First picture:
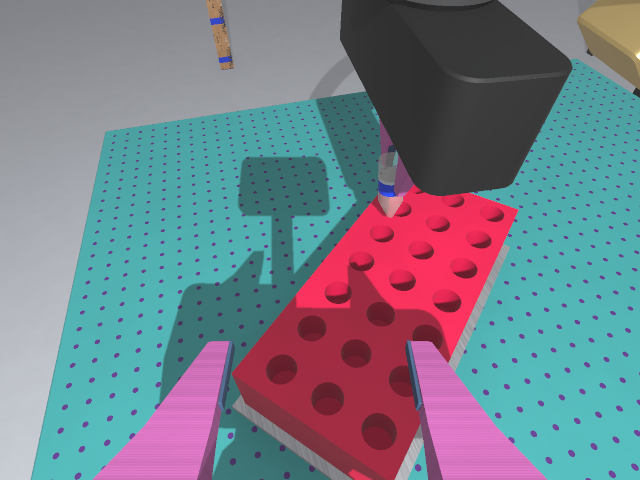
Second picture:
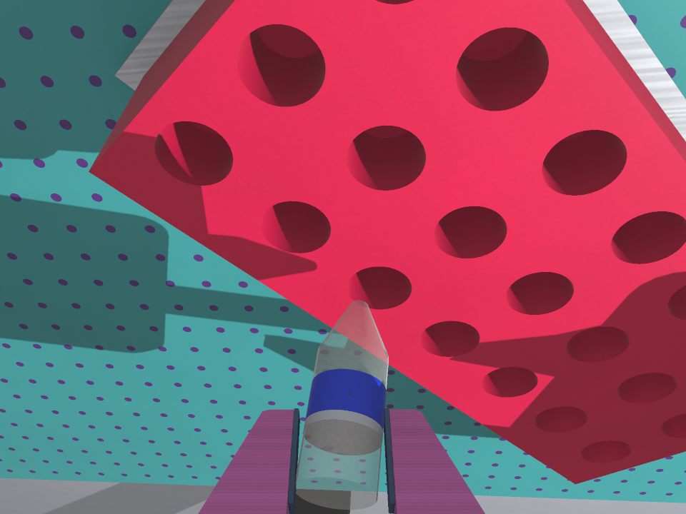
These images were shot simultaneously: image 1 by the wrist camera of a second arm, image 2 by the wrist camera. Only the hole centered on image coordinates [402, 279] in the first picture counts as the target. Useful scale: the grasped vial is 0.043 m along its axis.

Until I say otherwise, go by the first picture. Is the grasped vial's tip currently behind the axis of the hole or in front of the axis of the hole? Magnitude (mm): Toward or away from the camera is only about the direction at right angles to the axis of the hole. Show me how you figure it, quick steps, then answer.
The first picture: tip at (389, 215), hole at (402, 279)
The second picture: tip at (359, 305), hole at (539, 294)
Let g be the gap along the axis, d the offset away from the first picture's camera, and s the offset to the right in the first picture
s ≈ -13.6 mm
In the first picture it looks 39.2 mm out along the axis: 0.61 g + 0.79 d + 0.04 s = 39.2
In the second picture it looks -5.3 mm out along the axis: 0.77 g - 0.46 d - 0.44 s = -5.3
Solving: g = 10.5 mm, d = 42.2 mm
Answer: Behind, 42.2 mm
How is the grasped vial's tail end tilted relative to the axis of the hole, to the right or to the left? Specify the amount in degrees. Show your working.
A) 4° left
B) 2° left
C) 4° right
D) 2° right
Tip at (389, 215)
30 mm back along its center line: (391, 177)
If it were straight, that would be at (394, 179)
The difference has a component of 3.8 px to the left
At about 1.7 px/mm, that's 3.8 / 1.7 = 2.2 mm
Its tail end leans asin(2.2 / 30) = 4° that way, so its tip points to the right
Answer: A
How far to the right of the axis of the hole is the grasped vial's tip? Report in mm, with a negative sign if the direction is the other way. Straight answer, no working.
-13.6
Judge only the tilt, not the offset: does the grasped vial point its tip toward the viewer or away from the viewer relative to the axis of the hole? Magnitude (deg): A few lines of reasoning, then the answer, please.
Tip at (389, 215)
30 mm back along its center line: (391, 177)
If it were straight, that would be at (394, 179)
The difference has a component of 1.2 px away from the viewer
At about 1.07 px/mm, that's 1.2 / 1.07 = 1.1 mm
Its tail end leans asin(1.1 / 30) = 2° that way, so its tip points toward the viewer
Answer: Toward, 2°
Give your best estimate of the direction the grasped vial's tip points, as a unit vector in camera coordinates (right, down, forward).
[0.10, 0.71, 0.70]
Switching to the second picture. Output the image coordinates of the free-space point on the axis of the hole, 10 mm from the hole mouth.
(547, 326)
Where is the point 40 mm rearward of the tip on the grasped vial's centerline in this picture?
(337, 477)
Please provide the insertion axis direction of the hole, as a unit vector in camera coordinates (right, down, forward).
[0.06, -0.71, 0.70]
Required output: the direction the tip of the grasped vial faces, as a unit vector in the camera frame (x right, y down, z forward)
[0.12, -0.74, 0.66]
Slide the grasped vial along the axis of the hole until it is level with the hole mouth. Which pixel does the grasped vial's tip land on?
(361, 271)
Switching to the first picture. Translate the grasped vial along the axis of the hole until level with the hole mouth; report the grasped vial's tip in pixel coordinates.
(388, 227)
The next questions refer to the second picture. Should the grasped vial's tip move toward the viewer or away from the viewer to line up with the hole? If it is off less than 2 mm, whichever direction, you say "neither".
Away
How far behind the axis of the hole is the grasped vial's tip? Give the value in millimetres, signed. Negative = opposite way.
-13.8
